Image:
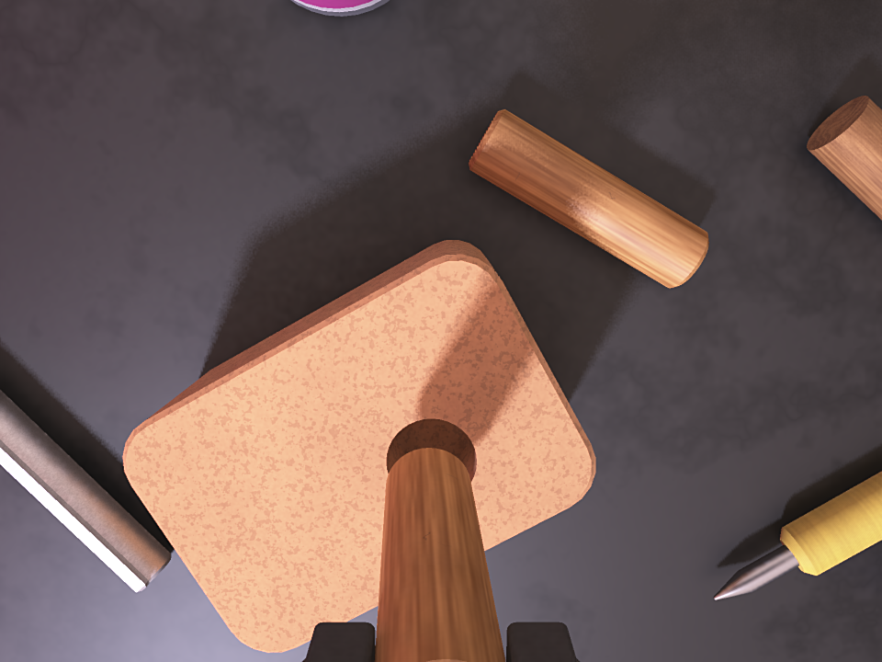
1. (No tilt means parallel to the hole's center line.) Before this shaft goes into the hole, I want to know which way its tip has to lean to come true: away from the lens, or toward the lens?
Away from the lens
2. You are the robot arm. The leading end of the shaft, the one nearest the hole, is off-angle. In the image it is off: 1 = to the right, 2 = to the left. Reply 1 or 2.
2
